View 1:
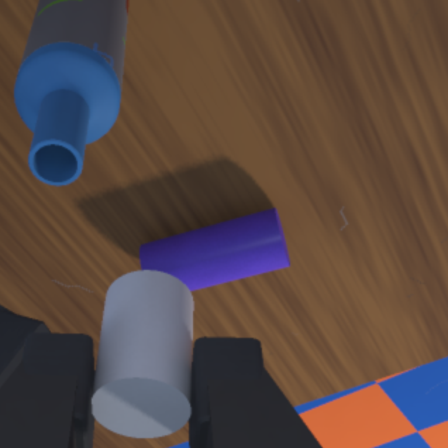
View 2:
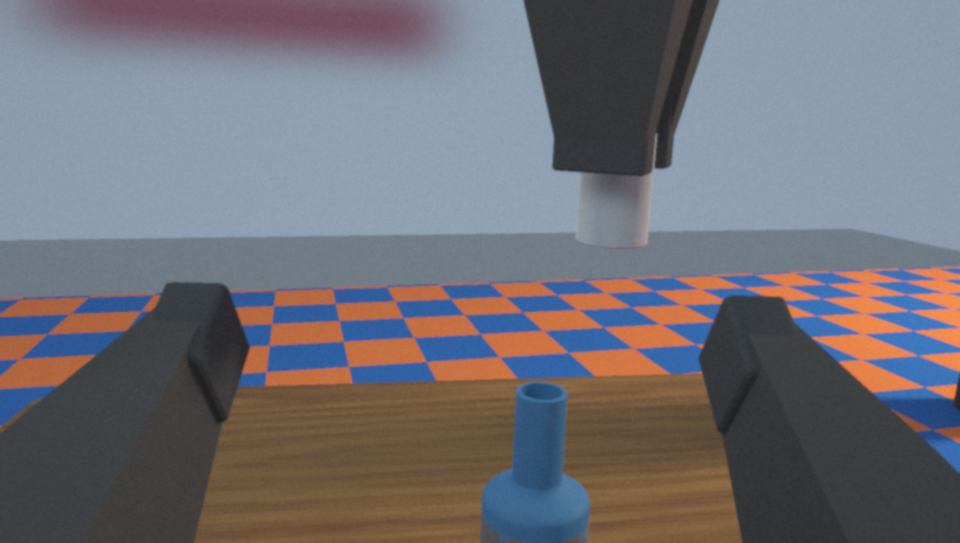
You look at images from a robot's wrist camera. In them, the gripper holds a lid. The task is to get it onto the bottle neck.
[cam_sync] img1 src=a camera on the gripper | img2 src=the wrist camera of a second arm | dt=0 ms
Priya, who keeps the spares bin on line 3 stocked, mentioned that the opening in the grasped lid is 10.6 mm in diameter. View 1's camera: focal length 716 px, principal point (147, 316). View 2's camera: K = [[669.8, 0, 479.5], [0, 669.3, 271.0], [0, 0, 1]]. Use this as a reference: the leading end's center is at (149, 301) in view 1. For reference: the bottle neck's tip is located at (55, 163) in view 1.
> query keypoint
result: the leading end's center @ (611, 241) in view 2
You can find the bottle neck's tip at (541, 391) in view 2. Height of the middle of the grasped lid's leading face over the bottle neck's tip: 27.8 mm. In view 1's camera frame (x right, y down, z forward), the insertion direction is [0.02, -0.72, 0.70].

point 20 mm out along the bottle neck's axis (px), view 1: (42, 232)
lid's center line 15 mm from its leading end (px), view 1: (143, 371)
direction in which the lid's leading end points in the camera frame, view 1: [0.06, -0.72, 0.69]
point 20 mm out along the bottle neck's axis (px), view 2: (547, 292)
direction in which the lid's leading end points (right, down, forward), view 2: [-0.02, 0.96, 0.26]
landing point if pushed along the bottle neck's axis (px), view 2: (601, 368)
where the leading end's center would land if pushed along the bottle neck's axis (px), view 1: (151, 199)

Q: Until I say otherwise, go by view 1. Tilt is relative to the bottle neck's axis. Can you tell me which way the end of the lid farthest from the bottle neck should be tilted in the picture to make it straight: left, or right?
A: Right

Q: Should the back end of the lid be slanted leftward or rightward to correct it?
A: It should be slanted rightward.

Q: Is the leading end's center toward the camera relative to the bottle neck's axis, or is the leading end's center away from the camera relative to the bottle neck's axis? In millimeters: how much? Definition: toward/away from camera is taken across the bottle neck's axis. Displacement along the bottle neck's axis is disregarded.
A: 6 mm away

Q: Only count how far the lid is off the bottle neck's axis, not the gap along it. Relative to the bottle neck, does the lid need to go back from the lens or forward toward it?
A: Forward toward the lens, 6 mm.
